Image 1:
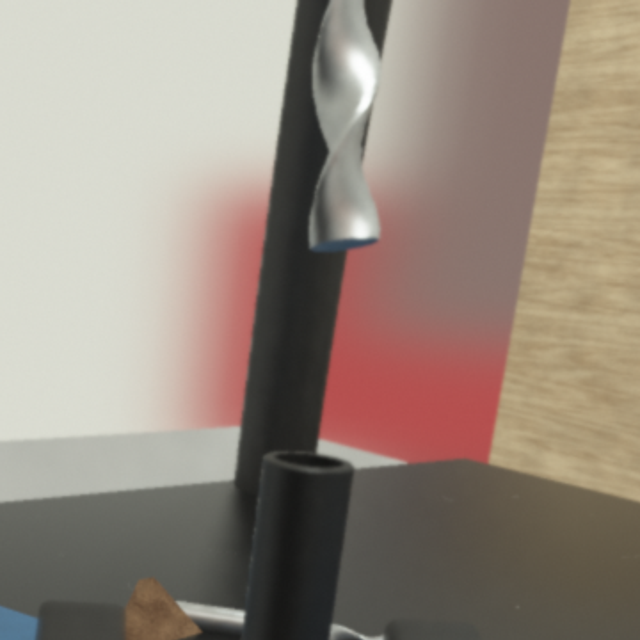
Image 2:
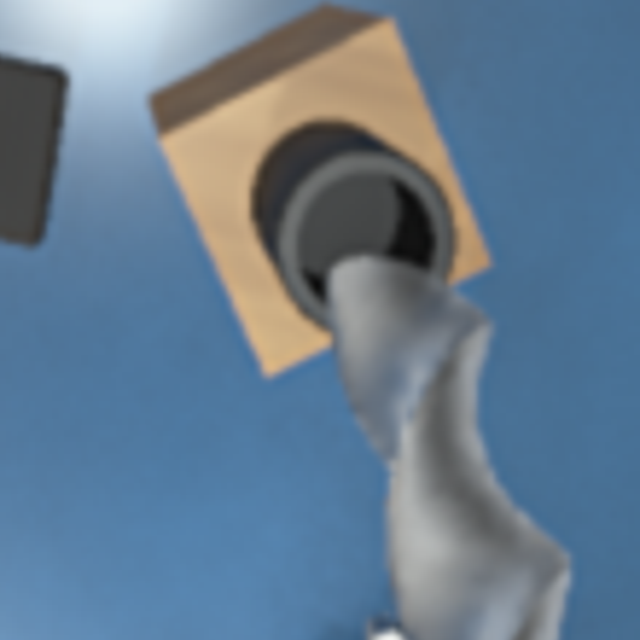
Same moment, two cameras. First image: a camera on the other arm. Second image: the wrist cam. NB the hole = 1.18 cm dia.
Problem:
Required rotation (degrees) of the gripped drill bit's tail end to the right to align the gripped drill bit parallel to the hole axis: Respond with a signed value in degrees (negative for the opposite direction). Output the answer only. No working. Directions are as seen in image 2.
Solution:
-4

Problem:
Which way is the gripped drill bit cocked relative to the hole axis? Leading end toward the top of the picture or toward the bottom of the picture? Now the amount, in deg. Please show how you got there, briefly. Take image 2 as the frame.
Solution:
Leading end at (400, 297)
30 mm back along its center line: (471, 545)
If it were straight, that would be at (453, 359)
The difference has a component of 193.2 px toward the bottom of the picture
At about 16.61 px/mm, that's 193.2 / 16.61 = 11.6 mm
Its tail end leans asin(11.6 / 30) = 23° that way, so its leading end points toward the top of the picture
Final answer: Up, 23°

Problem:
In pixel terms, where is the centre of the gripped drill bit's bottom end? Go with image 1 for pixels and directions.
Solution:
(344, 244)

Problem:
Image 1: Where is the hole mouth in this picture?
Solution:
(308, 460)

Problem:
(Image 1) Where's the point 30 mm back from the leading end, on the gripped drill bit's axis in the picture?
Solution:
(346, 74)

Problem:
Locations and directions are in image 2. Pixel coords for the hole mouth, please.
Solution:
(366, 245)

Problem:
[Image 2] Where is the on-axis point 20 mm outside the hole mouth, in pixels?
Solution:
(390, 273)

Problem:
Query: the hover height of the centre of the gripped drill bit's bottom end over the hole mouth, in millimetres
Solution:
36.3 mm

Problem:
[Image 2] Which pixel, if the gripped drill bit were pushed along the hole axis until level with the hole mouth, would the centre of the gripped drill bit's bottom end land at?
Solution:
(354, 244)

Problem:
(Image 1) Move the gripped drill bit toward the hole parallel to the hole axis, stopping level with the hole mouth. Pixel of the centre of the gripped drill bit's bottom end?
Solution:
(315, 461)

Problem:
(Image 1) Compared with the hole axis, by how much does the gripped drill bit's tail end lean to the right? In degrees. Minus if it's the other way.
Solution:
-6

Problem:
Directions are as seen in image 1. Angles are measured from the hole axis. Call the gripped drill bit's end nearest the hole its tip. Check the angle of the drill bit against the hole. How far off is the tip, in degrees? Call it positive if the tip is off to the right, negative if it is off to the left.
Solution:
+6°
